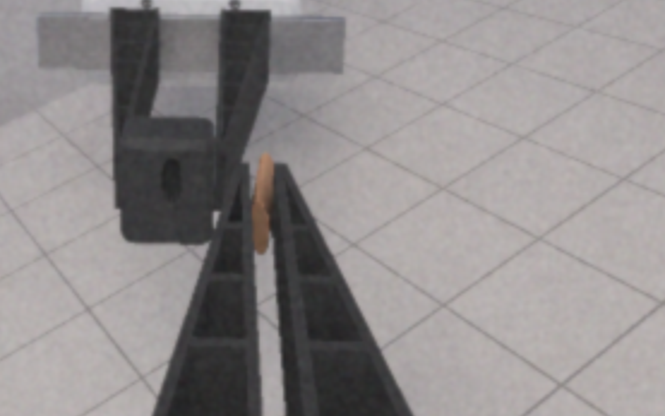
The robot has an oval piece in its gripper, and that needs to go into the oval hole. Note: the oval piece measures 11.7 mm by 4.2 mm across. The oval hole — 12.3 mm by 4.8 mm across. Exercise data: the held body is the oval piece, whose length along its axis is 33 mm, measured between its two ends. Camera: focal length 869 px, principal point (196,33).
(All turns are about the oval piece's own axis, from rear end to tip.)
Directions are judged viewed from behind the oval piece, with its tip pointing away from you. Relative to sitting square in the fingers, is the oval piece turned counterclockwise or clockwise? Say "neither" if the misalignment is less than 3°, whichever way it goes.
Counterclockwise
